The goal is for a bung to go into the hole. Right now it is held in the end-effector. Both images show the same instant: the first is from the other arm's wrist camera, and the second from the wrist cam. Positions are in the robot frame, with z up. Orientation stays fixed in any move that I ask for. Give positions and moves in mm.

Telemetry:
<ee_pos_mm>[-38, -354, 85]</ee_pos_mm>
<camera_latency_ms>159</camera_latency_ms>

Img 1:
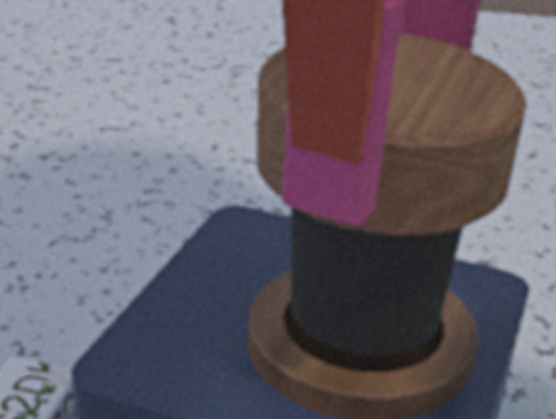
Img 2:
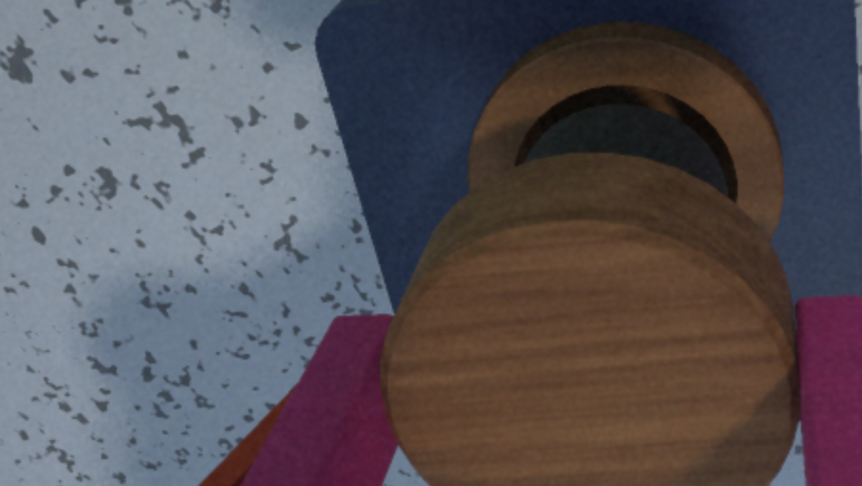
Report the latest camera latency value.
159 ms
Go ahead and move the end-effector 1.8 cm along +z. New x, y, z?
[-38, -354, 103]
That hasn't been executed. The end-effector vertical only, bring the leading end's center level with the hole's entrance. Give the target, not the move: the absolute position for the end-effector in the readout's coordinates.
[-38, -354, 82]
